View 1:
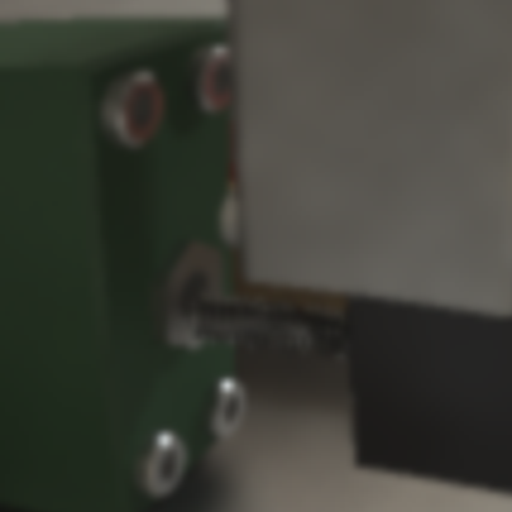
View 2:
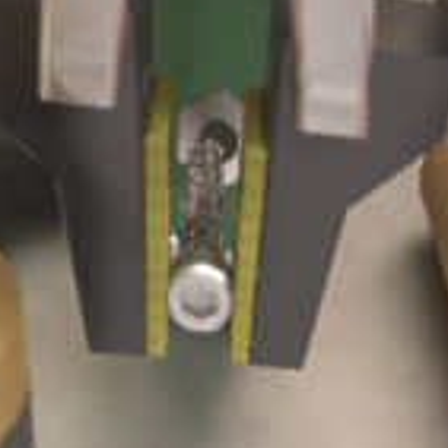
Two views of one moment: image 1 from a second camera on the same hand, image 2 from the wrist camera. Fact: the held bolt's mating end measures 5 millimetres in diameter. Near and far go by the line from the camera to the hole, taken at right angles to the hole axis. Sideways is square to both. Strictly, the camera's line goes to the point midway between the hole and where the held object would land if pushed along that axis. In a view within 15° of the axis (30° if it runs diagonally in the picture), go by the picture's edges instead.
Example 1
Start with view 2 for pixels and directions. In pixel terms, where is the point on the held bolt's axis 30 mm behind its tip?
(200, 273)
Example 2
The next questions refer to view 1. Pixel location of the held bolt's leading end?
(199, 316)
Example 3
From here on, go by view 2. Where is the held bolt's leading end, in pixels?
(205, 157)
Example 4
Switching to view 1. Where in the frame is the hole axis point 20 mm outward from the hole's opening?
(372, 324)
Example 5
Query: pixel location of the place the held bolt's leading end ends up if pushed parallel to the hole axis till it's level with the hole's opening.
(188, 315)
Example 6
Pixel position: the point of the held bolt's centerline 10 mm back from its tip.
(290, 327)
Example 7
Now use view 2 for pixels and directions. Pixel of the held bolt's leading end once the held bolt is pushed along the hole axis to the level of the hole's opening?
(206, 152)
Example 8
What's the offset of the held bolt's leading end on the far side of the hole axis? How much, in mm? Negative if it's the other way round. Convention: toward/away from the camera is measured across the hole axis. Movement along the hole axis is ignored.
+2
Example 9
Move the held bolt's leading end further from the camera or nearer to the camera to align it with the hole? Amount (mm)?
nearer, 2 mm
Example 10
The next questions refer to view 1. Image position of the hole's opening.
(194, 295)
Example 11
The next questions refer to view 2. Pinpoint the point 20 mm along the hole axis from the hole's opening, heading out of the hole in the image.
(201, 210)
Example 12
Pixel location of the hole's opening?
(218, 141)
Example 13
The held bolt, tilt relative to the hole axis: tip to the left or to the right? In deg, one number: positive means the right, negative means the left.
-5
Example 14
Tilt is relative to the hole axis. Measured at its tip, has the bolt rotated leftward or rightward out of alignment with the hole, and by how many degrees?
Leftward, 5°
